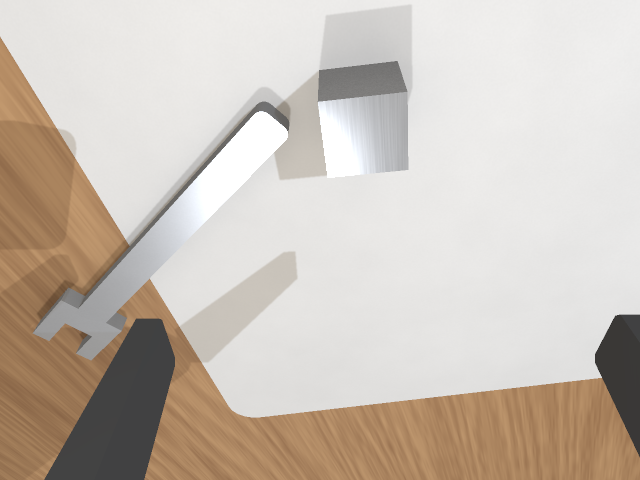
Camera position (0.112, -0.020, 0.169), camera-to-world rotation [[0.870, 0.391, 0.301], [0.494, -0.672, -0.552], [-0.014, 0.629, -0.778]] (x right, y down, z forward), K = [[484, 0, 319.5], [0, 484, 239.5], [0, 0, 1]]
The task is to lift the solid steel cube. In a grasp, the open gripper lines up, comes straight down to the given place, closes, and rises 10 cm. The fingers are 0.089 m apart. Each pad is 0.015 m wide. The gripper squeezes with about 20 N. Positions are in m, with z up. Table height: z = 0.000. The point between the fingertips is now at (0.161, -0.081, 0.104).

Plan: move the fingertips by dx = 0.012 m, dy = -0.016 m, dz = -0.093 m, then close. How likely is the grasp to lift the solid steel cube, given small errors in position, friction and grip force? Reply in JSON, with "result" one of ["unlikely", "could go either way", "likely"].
{"result": "unlikely"}
